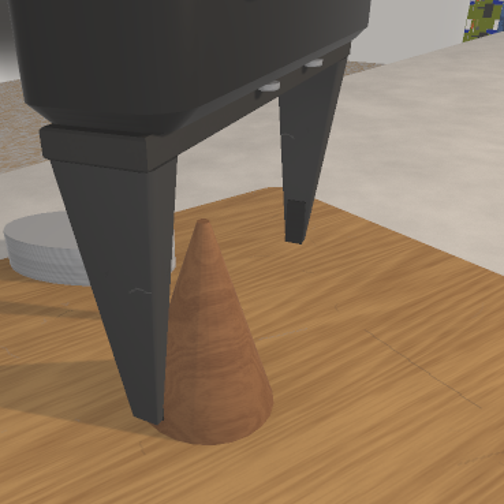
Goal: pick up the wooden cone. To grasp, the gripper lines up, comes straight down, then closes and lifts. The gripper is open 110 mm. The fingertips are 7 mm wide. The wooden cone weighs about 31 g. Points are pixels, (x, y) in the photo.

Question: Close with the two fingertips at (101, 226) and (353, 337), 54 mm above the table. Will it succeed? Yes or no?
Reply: Yes
